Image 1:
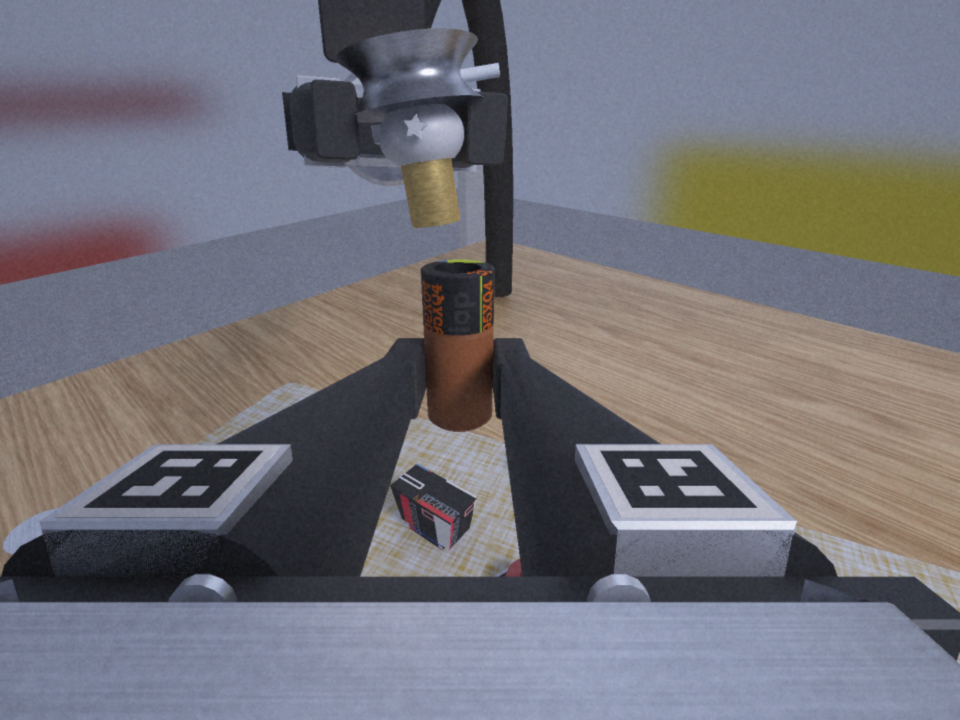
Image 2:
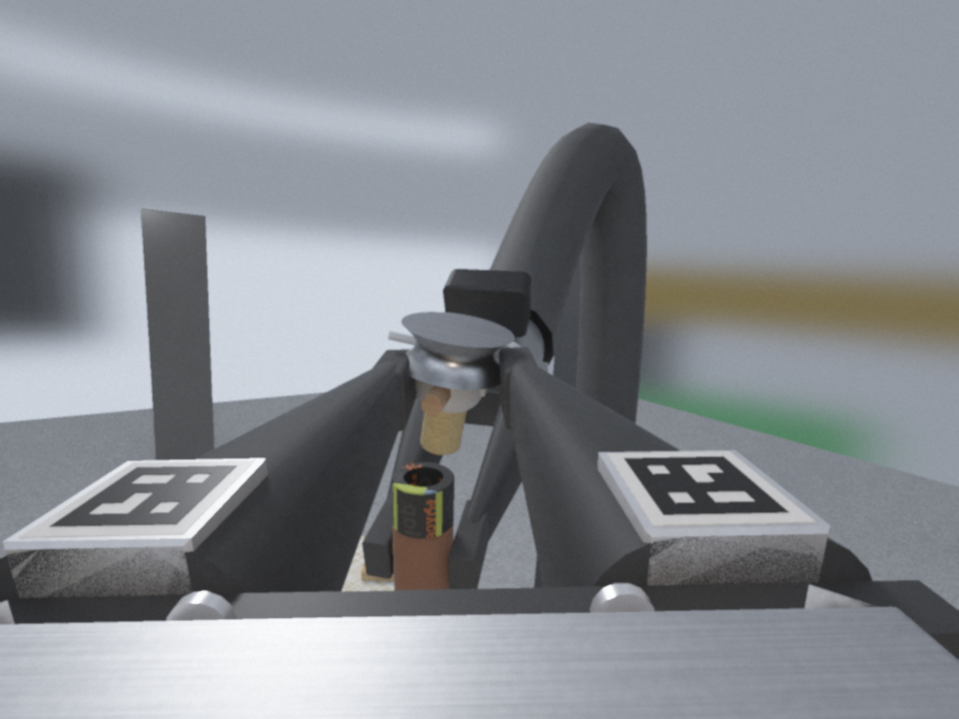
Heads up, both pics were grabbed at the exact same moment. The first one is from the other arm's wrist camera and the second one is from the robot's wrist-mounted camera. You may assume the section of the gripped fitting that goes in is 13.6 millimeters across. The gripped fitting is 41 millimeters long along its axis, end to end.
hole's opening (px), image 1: [457, 267]
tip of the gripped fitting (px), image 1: [436, 223]
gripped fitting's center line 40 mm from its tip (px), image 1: [408, 58]
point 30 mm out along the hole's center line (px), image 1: [455, 155]
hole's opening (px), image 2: [423, 476]
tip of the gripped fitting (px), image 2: [440, 444]
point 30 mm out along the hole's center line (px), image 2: [423, 395]
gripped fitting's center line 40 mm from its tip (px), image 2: [457, 332]
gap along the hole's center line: 12.5 mm
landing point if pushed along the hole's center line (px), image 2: [439, 477]
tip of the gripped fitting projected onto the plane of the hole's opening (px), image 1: [437, 268]
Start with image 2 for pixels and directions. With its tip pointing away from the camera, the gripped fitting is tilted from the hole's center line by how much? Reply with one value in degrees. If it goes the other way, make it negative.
5
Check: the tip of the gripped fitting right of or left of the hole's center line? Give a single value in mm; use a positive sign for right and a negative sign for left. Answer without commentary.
5.7
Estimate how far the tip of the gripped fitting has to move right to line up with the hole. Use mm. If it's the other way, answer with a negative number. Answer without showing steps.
-5.7
